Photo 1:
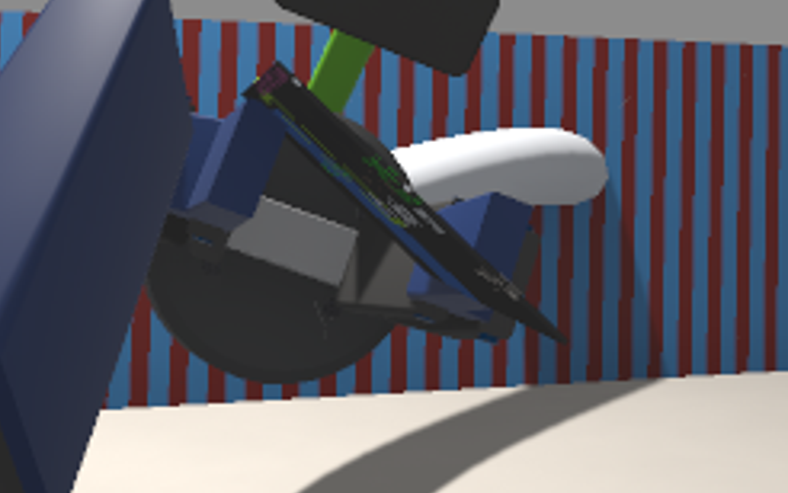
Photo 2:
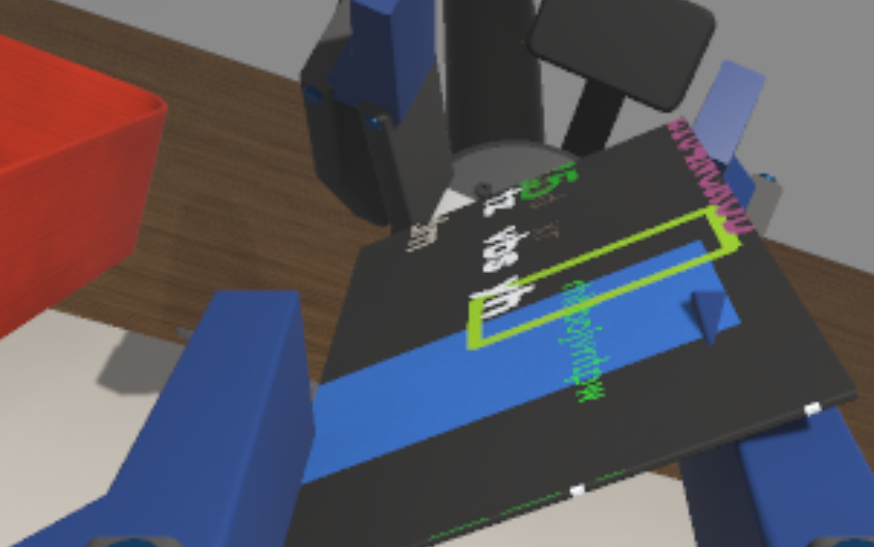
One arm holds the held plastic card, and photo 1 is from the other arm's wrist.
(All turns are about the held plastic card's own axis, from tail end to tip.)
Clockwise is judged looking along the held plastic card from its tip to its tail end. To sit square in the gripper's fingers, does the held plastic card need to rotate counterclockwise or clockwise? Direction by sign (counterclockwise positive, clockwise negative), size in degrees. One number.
23
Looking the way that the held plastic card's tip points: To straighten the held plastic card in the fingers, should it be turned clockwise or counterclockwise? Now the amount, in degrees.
Clockwise, 23°
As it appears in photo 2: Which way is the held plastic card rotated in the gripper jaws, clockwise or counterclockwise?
Counterclockwise
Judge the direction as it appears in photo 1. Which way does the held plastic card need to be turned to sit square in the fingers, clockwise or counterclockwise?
Counterclockwise
